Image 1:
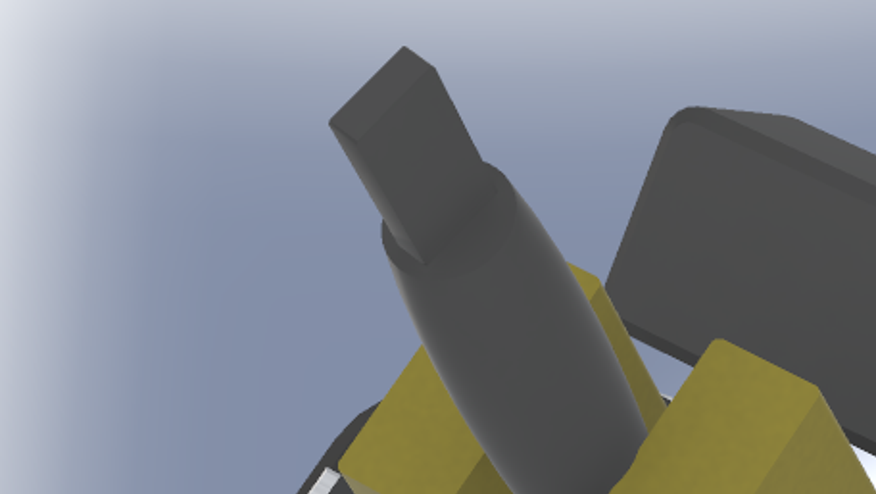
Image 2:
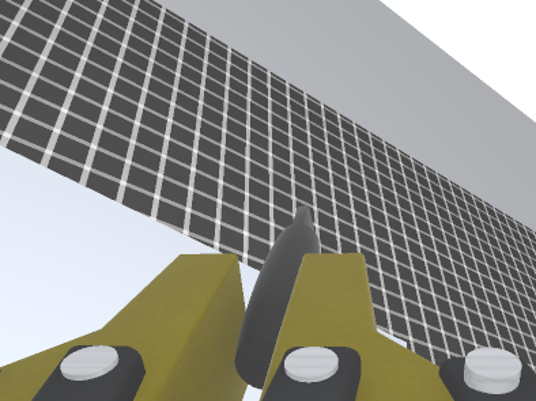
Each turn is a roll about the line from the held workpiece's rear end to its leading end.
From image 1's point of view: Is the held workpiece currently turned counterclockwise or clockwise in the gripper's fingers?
clockwise
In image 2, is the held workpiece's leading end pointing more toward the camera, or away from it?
away
